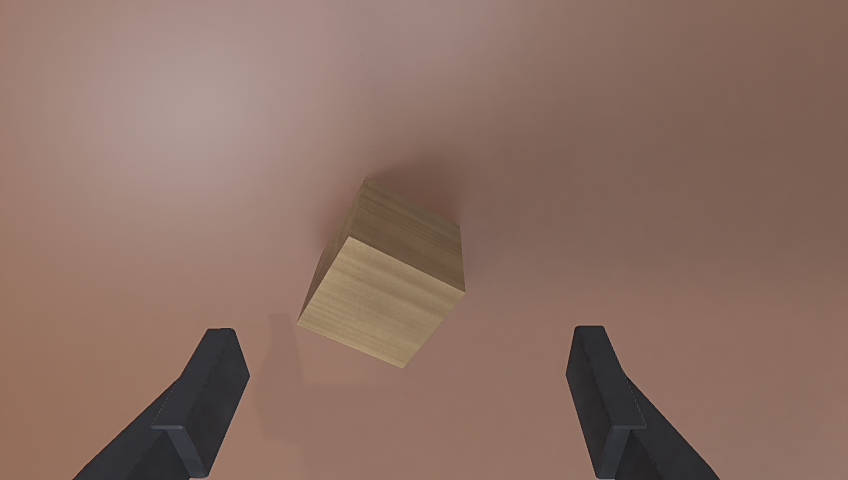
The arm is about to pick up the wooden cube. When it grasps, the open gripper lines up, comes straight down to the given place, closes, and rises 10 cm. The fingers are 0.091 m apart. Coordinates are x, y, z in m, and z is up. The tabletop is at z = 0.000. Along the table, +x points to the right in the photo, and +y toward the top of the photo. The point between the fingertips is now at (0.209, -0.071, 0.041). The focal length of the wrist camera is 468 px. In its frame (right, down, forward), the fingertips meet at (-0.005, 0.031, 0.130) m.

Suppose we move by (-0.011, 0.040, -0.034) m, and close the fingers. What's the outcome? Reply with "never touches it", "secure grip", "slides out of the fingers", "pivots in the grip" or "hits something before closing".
slides out of the fingers

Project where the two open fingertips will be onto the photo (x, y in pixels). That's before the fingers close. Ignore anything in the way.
(218, 172) and (526, 167)

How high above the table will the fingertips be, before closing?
0.007 m

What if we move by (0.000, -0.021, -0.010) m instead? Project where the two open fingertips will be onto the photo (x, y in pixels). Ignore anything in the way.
(267, 375) and (551, 374)

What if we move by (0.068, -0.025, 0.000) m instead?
(480, 413) and (782, 413)
